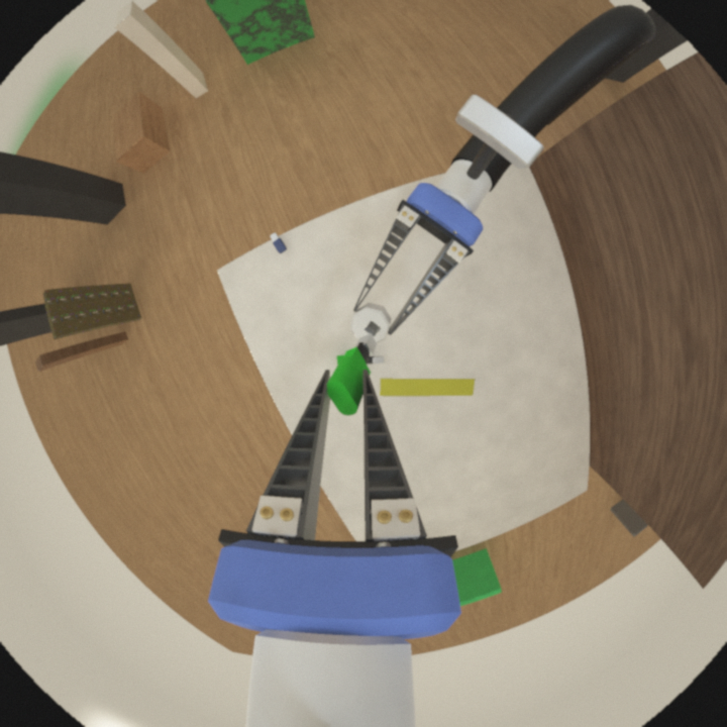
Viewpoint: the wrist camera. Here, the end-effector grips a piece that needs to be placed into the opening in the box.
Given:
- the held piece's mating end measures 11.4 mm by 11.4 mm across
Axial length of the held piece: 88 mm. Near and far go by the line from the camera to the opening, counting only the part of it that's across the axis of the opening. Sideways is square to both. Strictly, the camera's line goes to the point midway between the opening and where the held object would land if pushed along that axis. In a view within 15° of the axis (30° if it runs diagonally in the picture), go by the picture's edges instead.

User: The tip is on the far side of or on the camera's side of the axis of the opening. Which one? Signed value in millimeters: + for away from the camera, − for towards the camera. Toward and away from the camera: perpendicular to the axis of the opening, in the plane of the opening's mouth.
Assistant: 4
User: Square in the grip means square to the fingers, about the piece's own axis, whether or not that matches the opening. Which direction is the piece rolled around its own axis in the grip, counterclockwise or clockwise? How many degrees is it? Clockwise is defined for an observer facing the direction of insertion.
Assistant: counterclockwise, 28°
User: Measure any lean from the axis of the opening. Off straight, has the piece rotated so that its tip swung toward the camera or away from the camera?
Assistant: Toward the camera
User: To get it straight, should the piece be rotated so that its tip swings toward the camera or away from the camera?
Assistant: Away from the camera
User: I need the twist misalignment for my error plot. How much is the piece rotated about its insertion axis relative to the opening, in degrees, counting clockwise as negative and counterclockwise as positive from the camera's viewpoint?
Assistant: -27°
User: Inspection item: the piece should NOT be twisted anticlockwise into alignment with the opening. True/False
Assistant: False
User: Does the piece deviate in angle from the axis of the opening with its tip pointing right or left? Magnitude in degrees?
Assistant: right, 1°
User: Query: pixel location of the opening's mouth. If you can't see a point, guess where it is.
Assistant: [372, 329]
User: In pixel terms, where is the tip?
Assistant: [368, 340]
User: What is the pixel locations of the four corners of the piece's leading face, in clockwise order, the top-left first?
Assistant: [360, 337], [371, 333], [376, 343], [366, 347]
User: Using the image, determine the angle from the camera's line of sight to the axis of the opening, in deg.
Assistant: 22°
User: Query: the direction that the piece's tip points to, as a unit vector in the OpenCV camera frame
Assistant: [0.21, -0.48, 0.85]
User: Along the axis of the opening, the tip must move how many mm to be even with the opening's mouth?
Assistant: Can't tell exactly from this far: roughly 14 to 42 mm. A closer look would settle it.
